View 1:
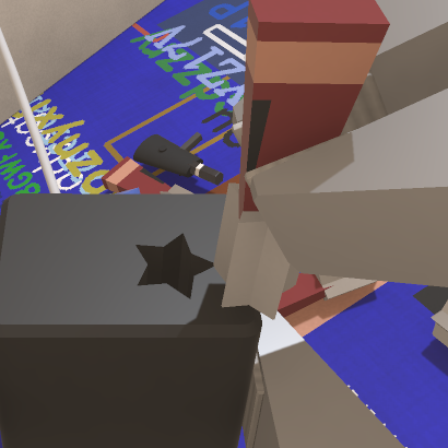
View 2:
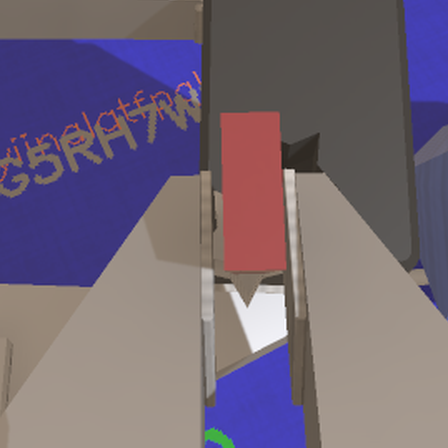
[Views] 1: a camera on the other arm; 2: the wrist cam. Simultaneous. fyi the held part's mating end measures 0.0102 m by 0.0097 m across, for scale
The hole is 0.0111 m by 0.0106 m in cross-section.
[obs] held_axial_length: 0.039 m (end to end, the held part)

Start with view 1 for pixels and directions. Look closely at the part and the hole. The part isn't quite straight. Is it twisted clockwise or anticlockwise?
anticlockwise
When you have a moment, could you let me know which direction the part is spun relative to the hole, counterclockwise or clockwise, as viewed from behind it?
Counterclockwise
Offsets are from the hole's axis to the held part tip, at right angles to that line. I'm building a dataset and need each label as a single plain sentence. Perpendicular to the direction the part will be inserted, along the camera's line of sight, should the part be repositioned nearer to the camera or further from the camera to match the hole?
It should be repositioned further from the camera.
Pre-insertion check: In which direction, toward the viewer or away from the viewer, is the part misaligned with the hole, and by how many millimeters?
Toward the viewer, 3.0 mm
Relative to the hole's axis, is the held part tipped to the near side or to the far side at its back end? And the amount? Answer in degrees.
Far side, 1 degree
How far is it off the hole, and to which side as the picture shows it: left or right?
10.1 mm to the right
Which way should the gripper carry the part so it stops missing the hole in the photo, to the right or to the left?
It should carry it to the left.
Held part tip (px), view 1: [251, 287]
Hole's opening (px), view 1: [172, 264]
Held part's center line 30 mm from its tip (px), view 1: [298, 89]
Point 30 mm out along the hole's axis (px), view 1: [188, 74]
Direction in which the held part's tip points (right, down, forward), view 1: [-0.04, 0.80, 0.60]
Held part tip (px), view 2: [245, 255]
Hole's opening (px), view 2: [290, 173]
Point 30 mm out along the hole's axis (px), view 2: [305, 95]
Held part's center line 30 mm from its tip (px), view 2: [250, 208]
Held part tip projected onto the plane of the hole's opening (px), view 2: [245, 258]
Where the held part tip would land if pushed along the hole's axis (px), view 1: [250, 295]
